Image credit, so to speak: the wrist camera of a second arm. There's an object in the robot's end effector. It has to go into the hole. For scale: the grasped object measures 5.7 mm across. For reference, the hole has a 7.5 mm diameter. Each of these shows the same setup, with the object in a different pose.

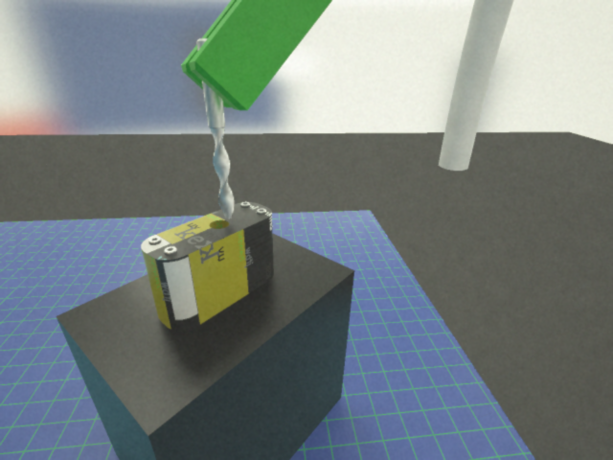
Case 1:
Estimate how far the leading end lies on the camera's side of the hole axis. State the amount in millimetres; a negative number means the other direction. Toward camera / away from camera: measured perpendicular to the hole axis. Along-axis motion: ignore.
-0.5

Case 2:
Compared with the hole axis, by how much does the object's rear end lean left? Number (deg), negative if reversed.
1.3

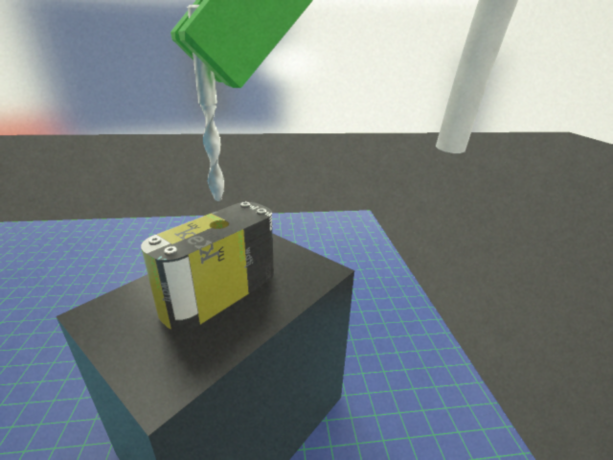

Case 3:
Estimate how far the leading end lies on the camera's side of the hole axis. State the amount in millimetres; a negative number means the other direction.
0.1

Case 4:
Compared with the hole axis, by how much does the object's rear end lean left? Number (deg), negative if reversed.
-0.5

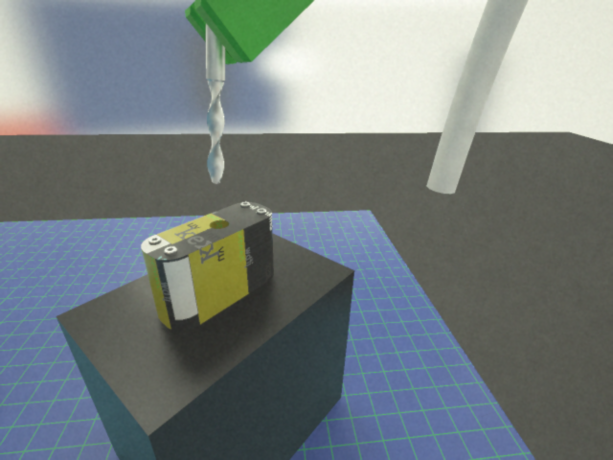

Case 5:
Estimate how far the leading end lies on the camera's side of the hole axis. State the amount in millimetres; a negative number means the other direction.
1.8

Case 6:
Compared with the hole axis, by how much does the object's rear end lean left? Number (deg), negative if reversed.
-6.1

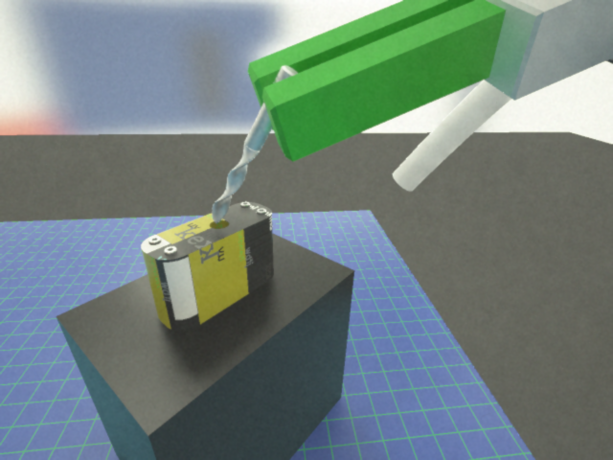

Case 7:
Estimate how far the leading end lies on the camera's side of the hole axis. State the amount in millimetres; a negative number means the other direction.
0.9

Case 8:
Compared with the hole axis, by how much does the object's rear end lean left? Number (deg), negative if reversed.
-25.7

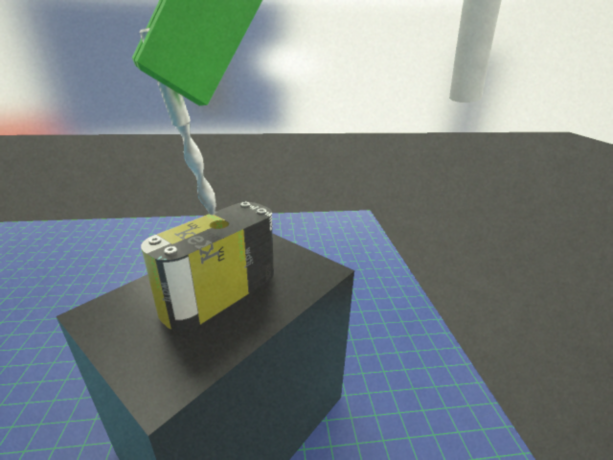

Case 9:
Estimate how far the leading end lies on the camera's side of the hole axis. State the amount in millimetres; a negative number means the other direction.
0.5

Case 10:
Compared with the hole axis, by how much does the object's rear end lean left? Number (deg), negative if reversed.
10.3

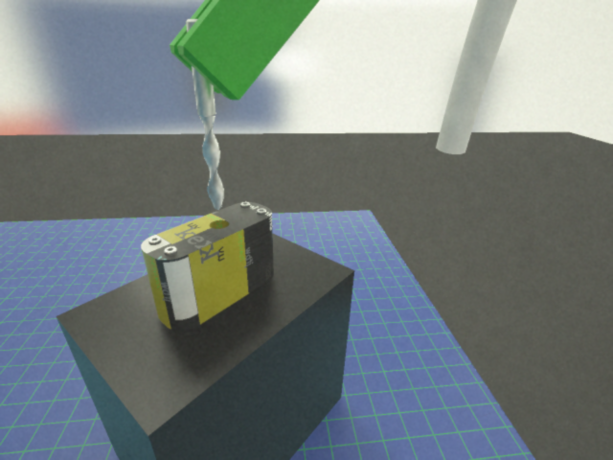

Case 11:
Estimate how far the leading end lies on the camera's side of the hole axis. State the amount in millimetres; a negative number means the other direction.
0.0

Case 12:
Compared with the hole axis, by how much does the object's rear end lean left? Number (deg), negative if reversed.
0.0

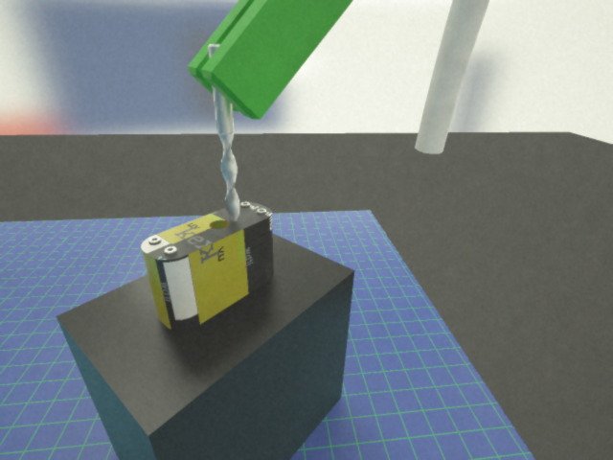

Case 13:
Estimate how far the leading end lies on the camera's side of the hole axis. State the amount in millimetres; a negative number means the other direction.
-1.6

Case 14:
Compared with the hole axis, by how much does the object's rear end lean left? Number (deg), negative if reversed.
0.0

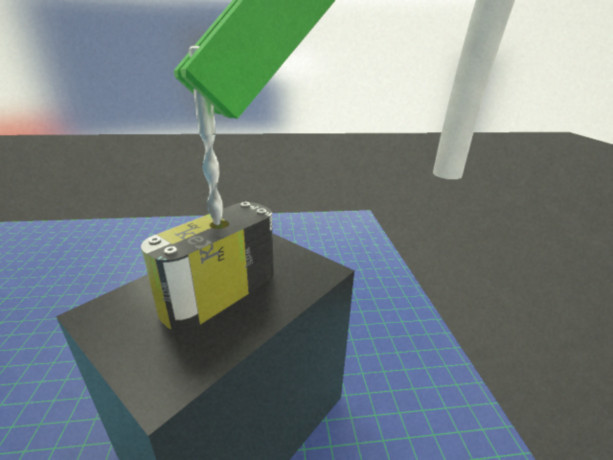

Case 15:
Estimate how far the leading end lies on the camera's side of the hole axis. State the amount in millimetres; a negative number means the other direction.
-0.8

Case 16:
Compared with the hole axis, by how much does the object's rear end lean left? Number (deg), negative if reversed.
-0.7
